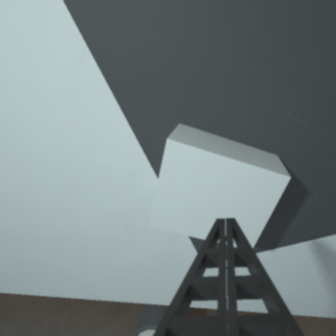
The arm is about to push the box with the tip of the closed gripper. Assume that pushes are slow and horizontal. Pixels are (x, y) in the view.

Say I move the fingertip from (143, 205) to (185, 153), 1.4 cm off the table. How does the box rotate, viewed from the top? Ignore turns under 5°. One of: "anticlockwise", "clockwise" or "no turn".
clockwise
